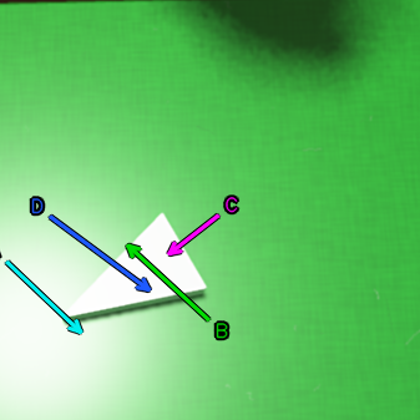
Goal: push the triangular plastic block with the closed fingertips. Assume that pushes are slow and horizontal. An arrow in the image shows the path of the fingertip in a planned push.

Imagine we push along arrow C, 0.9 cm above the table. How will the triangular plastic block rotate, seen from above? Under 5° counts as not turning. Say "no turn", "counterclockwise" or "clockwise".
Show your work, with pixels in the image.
The push goes from (217, 216) to (169, 253).
In the image, it goes mostly left.
The center of mass is at (142, 275).
The push's line passes through the center of mass.
Pushing left, through the center of mass, slides it with almost no turn.
Answer: no turn
